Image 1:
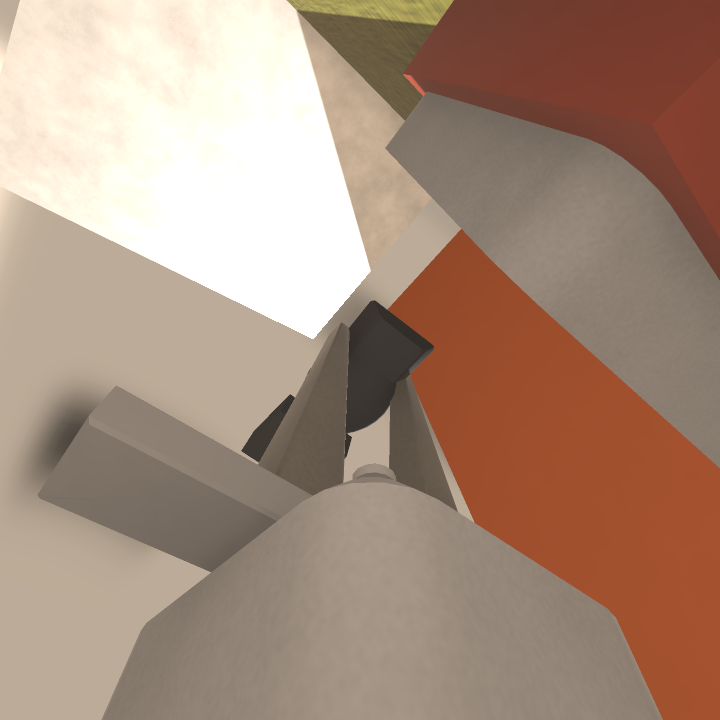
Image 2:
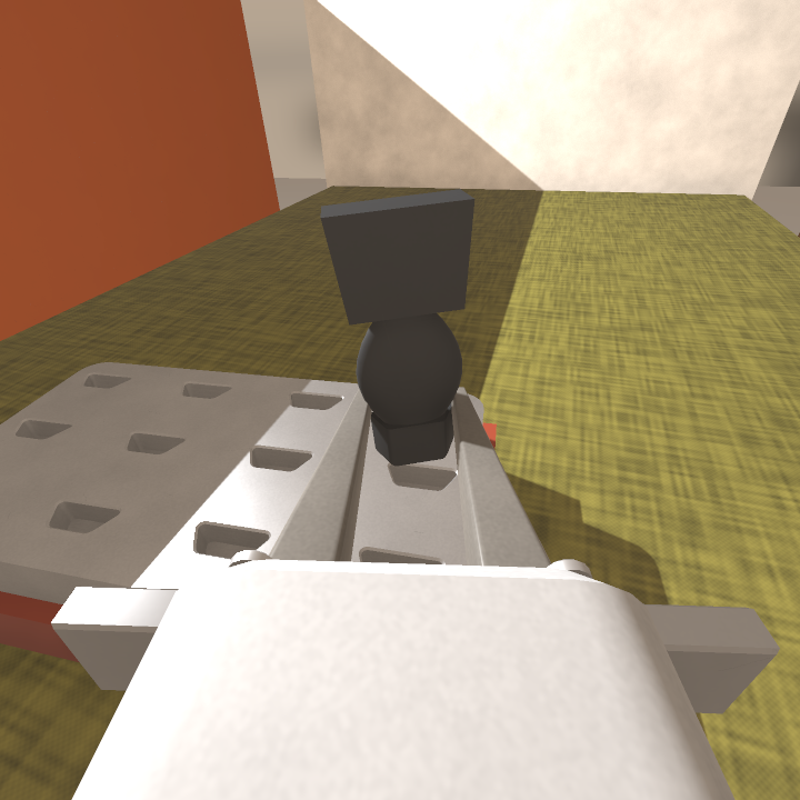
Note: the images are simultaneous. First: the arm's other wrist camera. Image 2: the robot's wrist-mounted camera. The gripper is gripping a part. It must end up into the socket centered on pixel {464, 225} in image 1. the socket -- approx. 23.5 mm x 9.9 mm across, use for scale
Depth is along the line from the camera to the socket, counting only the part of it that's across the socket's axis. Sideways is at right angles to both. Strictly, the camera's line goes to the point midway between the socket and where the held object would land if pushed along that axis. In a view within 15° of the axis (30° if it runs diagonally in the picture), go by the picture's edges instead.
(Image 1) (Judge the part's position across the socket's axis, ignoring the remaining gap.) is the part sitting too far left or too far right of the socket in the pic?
too far right
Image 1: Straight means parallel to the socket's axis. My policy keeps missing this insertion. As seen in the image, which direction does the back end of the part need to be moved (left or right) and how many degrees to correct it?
Left, 2 degrees
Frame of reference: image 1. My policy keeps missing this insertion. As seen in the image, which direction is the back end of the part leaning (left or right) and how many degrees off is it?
Right, 2 degrees
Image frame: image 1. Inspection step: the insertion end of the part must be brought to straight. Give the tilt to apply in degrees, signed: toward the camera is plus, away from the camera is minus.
-2°
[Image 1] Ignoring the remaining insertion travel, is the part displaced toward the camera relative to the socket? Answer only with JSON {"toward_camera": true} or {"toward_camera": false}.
{"toward_camera": true}
